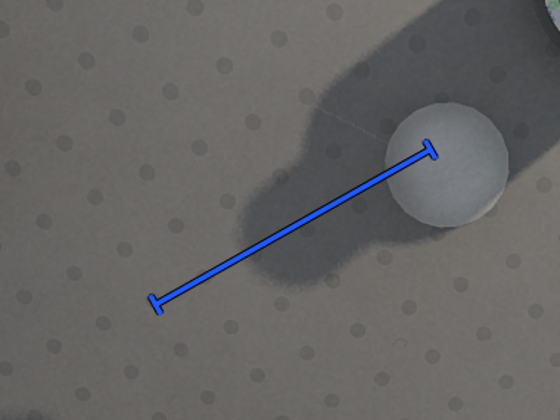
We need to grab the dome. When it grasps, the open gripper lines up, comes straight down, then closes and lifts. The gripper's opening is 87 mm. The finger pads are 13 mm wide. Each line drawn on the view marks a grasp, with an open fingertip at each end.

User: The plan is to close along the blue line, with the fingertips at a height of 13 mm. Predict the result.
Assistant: A finger hits the dome on the way in.
